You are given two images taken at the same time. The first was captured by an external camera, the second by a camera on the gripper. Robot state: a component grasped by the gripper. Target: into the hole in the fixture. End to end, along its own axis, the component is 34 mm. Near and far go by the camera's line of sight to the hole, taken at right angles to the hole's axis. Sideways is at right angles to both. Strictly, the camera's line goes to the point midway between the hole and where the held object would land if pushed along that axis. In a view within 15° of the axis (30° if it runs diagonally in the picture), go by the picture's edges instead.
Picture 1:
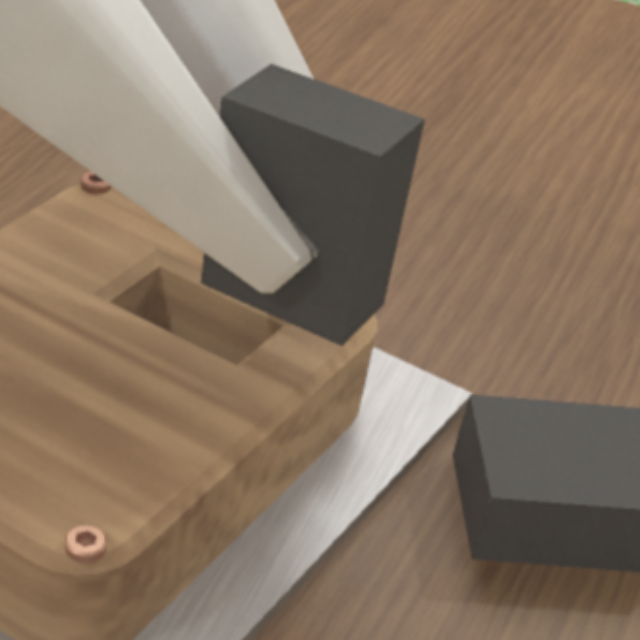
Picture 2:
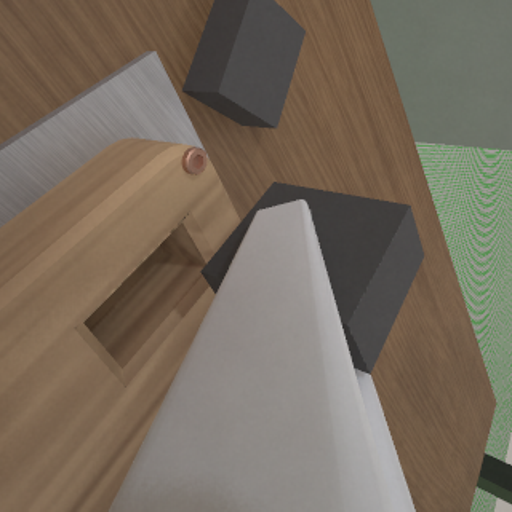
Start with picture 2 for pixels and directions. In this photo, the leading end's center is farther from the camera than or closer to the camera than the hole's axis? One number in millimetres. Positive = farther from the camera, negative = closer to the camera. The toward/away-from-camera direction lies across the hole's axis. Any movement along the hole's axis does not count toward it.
9.4
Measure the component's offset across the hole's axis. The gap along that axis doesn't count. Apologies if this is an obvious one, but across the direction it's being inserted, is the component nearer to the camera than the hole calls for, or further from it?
further
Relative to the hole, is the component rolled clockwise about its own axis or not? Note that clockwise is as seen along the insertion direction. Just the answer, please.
no
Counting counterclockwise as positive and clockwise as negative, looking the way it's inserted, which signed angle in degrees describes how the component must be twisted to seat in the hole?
-2°
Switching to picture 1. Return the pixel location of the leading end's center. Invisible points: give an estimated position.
[291, 294]
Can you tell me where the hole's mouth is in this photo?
[197, 304]
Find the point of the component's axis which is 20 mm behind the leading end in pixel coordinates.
[309, 187]
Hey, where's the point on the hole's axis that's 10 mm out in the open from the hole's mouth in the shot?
[202, 256]
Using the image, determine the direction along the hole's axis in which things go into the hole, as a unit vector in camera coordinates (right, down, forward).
[-0.07, 0.75, 0.66]
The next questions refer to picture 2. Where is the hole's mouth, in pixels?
[159, 294]
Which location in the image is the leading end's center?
[252, 245]
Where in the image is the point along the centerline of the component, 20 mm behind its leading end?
[328, 267]
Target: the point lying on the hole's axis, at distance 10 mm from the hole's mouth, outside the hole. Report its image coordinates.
[191, 308]
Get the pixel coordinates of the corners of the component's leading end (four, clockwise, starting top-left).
[273, 181], [293, 225], [229, 315], [200, 271]
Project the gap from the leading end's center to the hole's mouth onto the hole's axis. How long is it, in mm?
11.4 mm
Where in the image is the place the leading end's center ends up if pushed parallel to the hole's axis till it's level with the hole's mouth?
[216, 235]
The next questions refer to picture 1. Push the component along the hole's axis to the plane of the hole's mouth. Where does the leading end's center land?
[282, 349]
